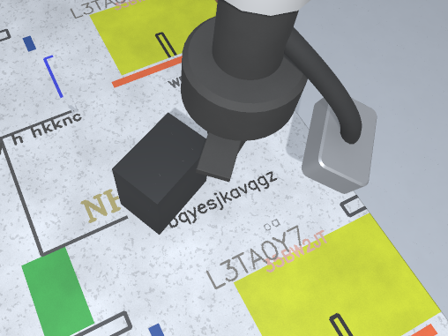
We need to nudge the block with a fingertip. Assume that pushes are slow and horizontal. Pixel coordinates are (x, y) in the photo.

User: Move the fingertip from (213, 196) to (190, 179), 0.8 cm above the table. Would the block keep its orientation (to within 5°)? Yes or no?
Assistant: No
